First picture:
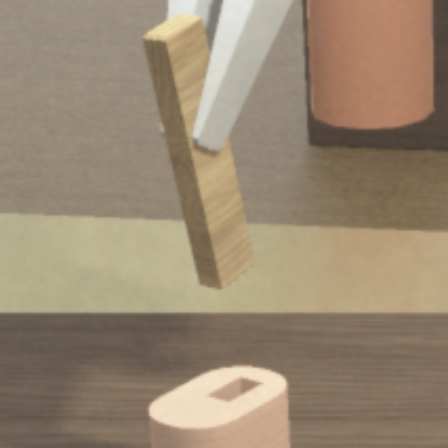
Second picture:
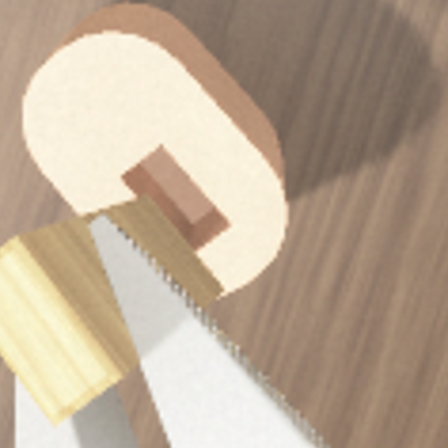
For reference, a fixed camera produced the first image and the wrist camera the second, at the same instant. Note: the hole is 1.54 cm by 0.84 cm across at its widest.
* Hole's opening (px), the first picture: [234, 389]
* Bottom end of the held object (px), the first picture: [228, 276]
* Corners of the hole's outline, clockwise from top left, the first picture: [205, 395], [240, 376], [263, 383], [229, 402]
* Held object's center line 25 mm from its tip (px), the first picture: [210, 196]
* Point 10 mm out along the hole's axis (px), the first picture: [233, 356]
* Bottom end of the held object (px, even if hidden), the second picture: [163, 259]
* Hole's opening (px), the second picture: [175, 200]
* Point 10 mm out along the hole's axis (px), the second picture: [172, 216]
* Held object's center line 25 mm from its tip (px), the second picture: [130, 277]
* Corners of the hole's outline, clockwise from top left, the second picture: [119, 177], [161, 144], [232, 225], [188, 258]
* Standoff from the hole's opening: 34 mm
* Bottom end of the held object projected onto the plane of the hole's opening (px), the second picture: [174, 200]
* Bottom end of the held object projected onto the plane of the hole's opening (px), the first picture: [234, 389]

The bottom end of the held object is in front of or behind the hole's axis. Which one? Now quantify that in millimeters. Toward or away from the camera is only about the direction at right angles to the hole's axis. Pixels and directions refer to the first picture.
0 mm

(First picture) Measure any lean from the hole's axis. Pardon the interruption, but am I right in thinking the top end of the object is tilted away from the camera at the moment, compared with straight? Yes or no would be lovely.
No

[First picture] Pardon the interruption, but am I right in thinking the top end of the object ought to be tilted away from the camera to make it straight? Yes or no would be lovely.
Yes

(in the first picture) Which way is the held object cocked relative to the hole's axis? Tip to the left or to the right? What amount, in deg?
Right, 8 degrees

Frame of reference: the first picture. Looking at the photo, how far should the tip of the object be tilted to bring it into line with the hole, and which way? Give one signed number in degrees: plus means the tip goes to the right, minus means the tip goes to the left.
-8°
